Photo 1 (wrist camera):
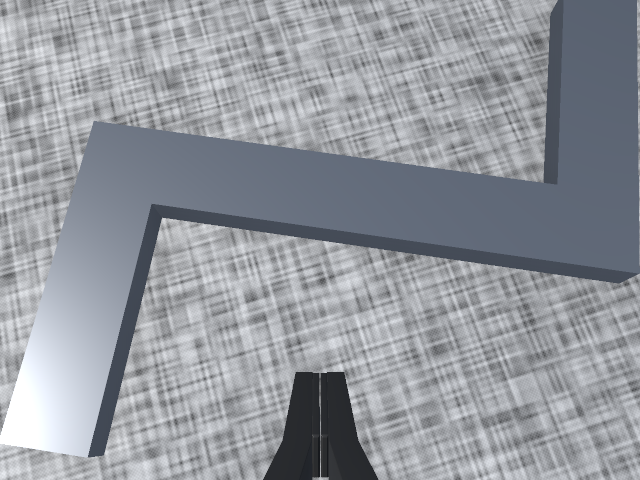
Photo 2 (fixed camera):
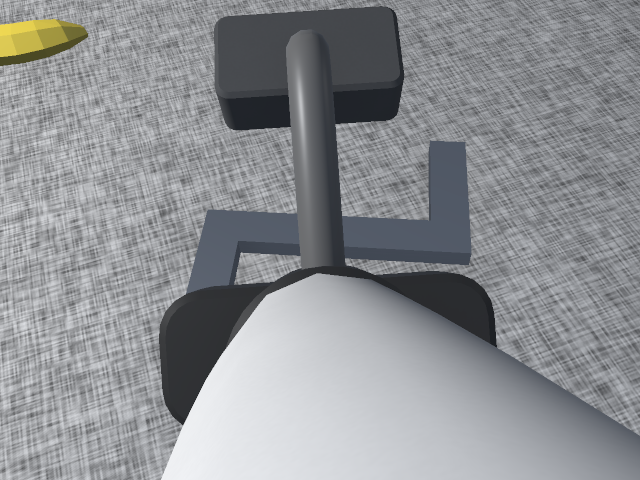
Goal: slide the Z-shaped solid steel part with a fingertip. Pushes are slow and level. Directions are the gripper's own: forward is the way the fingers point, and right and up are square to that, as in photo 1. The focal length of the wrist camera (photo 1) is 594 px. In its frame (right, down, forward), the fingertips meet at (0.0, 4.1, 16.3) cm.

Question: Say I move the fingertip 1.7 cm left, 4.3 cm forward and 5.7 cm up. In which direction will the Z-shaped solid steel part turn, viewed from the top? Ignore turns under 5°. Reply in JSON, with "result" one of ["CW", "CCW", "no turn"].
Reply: {"result": "CW"}
